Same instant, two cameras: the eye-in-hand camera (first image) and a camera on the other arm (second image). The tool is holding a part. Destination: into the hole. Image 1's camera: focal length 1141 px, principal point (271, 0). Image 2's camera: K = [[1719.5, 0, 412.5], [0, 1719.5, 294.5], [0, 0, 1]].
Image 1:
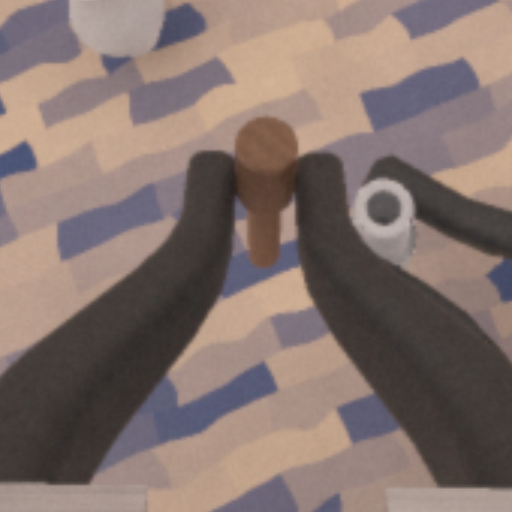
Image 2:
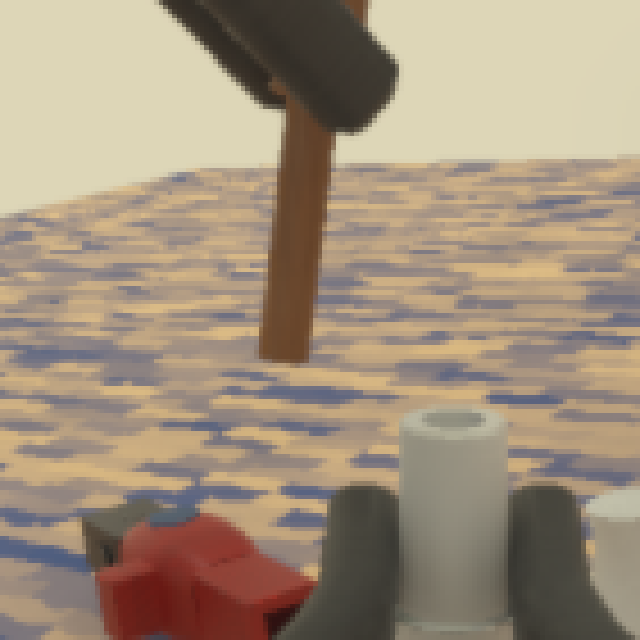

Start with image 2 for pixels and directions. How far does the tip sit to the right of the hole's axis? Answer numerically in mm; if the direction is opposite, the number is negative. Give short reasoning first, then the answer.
Tip at (282, 357), hole at (453, 419)
Gap along the axis ≈ 2.6 mm
Pushed straight in, it lands at (283, 381)
Its miss has a component of 169.1 px to the left
Scale that way ≈ 10.23 px/mm
Offset = 169.1 / 10.23 = 16.5 mm
Answer: -16.5
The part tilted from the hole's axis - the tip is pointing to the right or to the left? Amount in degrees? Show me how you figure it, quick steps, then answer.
Tip at (282, 357)
20 mm back along its center line: (305, 162)
If it were straight, that would be at (278, 161)
The difference has a component of 27.4 px to the right
At about 10.12 px/mm, that's 27.4 / 10.12 = 2.7 mm
Its rear end leans asin(2.7 / 20) = 8° that way, so its tip points to the left
Answer: left, 8°
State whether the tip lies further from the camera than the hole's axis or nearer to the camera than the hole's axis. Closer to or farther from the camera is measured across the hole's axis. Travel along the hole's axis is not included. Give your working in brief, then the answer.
Image 2: tip at (282, 357), hole at (453, 419)
Image 1: tip at (263, 253), hole at (383, 207)
Let g be the gap along the axis, d the offset away from image 2's camera, and s the offset to the right in image 2
s ≈ -16.5 mm
In image 2 it looks 6.3 mm out along the axis: 0.96 g + 0.28 d + 0.01 s = 6.3
In image 1 it looks -18.8 mm across the axis (right is positive): -0.95 d + 0.3 s = -18.8
Solving: g = 2.5 mm, d = 14.6 mm
Answer: further
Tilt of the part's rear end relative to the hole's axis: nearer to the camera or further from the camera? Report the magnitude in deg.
0°
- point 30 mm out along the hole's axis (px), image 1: (390, 152)
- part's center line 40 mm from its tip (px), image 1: (266, 150)
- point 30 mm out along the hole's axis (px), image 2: (452, 98)
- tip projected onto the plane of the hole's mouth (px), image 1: (264, 256)
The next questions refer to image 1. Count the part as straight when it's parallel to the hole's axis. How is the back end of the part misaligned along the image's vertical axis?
Tilted up
